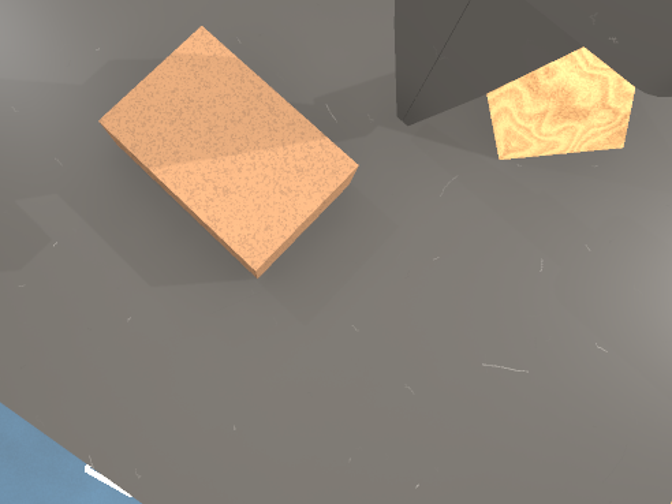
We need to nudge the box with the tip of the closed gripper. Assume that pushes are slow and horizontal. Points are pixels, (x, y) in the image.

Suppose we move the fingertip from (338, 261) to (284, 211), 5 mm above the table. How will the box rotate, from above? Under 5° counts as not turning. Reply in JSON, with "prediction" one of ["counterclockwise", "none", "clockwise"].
{"prediction": "none"}
